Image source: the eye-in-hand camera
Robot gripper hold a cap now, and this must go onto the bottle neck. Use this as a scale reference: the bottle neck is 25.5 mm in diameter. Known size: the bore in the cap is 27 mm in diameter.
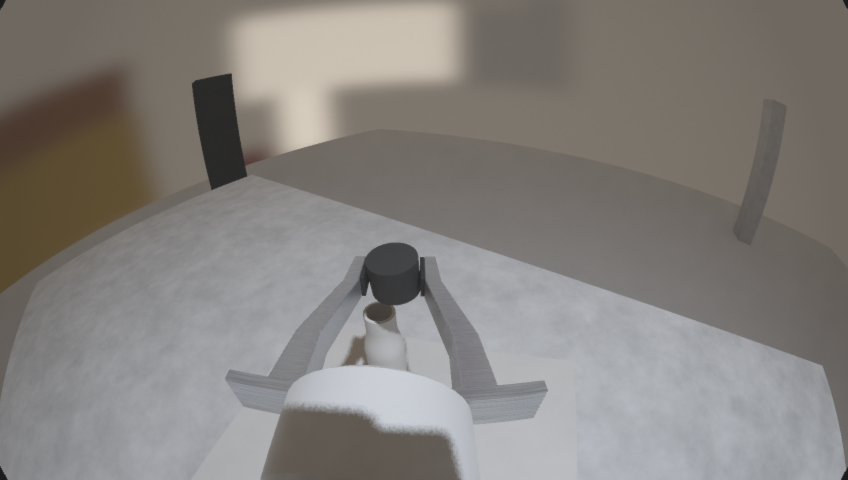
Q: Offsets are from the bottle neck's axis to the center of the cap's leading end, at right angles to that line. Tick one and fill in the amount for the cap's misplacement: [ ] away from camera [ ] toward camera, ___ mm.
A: Toward camera, 19 mm

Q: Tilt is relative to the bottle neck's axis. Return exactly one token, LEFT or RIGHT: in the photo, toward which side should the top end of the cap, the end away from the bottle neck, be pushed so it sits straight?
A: RIGHT

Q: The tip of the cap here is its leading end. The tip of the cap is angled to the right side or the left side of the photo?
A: It is angled to the right side.

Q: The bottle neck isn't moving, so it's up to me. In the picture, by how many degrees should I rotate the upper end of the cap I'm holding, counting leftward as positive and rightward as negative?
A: -3.7°

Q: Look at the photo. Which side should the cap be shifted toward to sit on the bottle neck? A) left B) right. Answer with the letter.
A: A

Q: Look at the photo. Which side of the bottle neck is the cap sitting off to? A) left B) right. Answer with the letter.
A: B

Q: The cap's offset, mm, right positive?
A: 14 mm

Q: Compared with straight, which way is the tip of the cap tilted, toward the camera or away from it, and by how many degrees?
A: Away from the camera, 4.0°
